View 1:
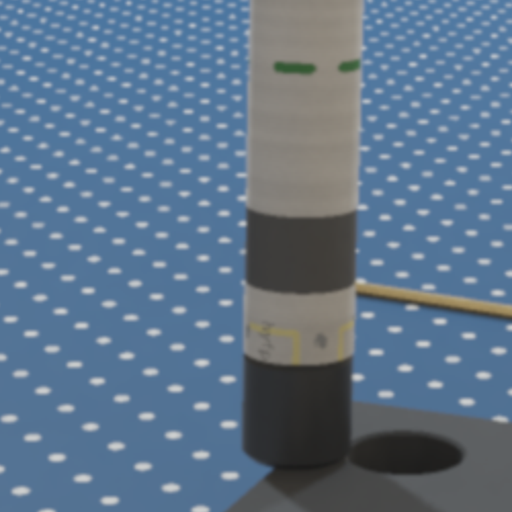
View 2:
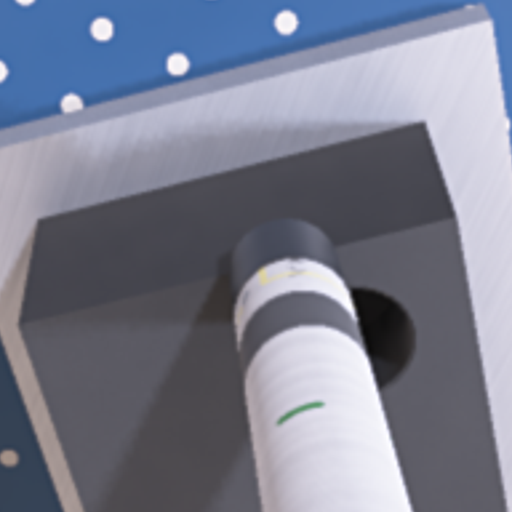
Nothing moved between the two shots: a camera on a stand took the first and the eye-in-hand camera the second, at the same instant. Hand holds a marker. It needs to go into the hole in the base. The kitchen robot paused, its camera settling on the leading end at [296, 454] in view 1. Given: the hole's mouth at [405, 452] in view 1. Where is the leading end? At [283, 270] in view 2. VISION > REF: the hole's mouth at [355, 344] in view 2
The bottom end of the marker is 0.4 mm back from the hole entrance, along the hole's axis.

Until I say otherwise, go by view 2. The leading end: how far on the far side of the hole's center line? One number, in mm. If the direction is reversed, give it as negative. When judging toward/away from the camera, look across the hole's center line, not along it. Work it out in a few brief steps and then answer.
View 2: leading end at [283, 270], hole at [355, 344]
View 1: leading end at [296, 454], hole at [405, 452]
Let g be the gap along the axis, d the offset away from view 2's camera, and s the offset to the right in view 2
s ≈ -8.2 mm
In view 2 it looks -11.4 mm out along the axis: 0.44 g + 0.9 d + 0.04 s = -11.4
In view 1 it looks -0.5 mm out along the axis: 0.93 g - 0.14 d + 0.33 s = -0.5
Solving: g = 0.5 mm, d = -12.5 mm
Answer: -12.5
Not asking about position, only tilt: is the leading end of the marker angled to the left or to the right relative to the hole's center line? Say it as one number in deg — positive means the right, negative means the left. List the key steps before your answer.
Leading end at [283, 270]
50 mm back along its center line: [321, 447]
If it were straight, that would be at [303, 452]
The difference has a component of 18.5 px to the right
At about 9.05 px/mm, that's 18.5 / 9.05 = 2.0 mm
Its tail end leans asin(2.0 / 50) = 2° that way, so its leading end points to the left
Answer: -2
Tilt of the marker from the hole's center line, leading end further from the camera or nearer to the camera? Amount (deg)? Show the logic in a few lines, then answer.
If it were straight, the marker would be seen about 23° from end-on
It's seen about 23° from end-on
Its tail end leans 23 - 23 = 0°
Answer: 0 degrees
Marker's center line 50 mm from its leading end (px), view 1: [304, 92]
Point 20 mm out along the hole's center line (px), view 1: [407, 312]
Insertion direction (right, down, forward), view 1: [-0.02, 0.98, 0.18]
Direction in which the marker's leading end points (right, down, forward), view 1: [-0.03, 0.99, 0.14]
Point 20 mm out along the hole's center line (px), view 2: [367, 412]
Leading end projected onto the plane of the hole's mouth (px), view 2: [283, 269]
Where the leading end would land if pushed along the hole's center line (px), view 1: [296, 457]
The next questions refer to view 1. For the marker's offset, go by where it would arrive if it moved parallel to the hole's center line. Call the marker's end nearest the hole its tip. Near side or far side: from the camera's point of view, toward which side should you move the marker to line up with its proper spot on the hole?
Far side
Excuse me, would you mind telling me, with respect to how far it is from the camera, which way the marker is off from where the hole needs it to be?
Too near the camera
